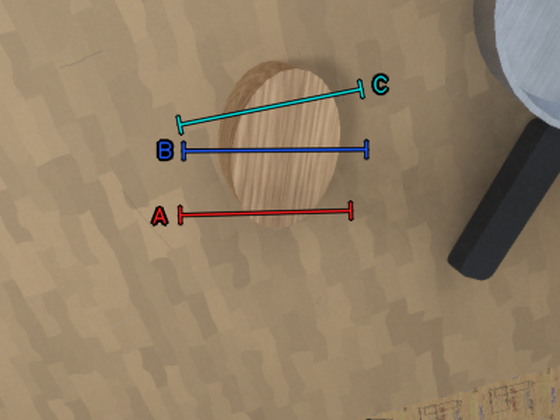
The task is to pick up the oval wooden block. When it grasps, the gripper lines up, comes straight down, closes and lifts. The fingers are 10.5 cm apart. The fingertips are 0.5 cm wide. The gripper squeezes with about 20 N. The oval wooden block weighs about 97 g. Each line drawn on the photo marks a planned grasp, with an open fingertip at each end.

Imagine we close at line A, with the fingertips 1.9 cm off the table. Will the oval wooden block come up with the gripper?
No.
